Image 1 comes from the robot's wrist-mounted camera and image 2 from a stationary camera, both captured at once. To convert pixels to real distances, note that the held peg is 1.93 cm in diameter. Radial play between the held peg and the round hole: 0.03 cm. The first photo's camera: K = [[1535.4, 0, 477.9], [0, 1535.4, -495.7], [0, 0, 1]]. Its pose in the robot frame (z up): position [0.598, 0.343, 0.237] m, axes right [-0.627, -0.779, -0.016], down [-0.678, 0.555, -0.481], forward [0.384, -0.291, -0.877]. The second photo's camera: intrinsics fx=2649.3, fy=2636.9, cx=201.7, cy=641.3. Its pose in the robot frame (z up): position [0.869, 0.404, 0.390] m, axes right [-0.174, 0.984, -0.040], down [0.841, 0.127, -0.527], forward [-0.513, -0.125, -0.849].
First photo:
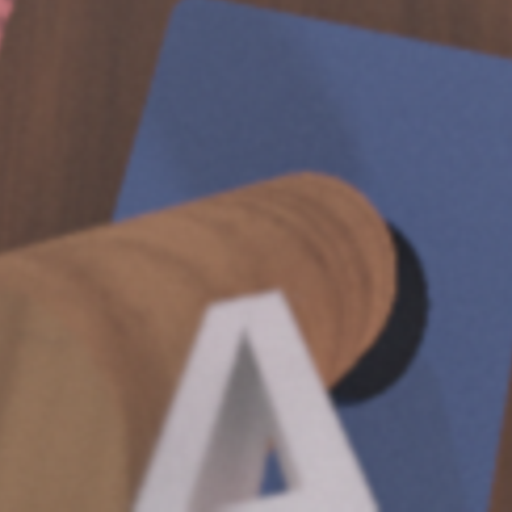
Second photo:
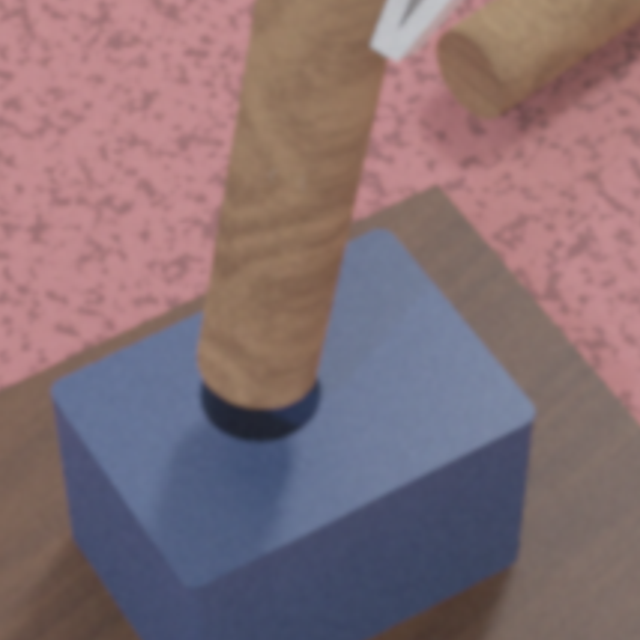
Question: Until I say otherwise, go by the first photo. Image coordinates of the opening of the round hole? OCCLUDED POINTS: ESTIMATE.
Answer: (340, 304)
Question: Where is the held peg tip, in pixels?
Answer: (303, 273)
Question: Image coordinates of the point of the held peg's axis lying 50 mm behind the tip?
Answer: (177, 350)
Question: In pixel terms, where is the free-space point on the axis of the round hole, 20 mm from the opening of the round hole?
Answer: (321, 299)
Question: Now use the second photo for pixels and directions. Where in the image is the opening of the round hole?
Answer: (260, 393)
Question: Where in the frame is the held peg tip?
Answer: (257, 360)
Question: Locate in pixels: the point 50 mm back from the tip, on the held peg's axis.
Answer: (302, 133)
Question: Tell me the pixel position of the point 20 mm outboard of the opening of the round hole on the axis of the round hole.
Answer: (257, 316)
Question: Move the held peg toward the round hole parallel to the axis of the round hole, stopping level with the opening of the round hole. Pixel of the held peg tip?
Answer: (259, 411)
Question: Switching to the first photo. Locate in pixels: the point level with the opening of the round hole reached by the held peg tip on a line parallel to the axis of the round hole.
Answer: (317, 278)
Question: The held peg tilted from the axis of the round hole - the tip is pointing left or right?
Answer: Right
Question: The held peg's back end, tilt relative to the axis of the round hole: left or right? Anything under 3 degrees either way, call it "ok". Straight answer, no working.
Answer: Left
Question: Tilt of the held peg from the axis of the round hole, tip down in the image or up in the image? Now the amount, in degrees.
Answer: Up, 8 degrees
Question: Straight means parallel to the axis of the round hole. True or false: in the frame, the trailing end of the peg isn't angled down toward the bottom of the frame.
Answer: False
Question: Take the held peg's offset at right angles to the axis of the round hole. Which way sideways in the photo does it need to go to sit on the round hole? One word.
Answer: right
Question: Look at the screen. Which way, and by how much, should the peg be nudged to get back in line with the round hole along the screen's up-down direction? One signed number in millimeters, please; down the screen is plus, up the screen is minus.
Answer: +2.6 mm
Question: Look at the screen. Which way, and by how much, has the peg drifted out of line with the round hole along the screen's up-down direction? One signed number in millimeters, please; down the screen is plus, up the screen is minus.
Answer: -2.6 mm
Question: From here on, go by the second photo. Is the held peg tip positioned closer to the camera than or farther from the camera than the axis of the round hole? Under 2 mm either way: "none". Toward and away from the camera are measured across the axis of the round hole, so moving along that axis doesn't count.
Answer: Closer
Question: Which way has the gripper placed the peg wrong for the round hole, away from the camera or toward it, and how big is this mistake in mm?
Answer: Toward the camera, 3.7 mm.
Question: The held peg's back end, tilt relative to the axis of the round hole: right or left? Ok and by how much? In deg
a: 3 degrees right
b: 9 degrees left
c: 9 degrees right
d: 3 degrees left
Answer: c
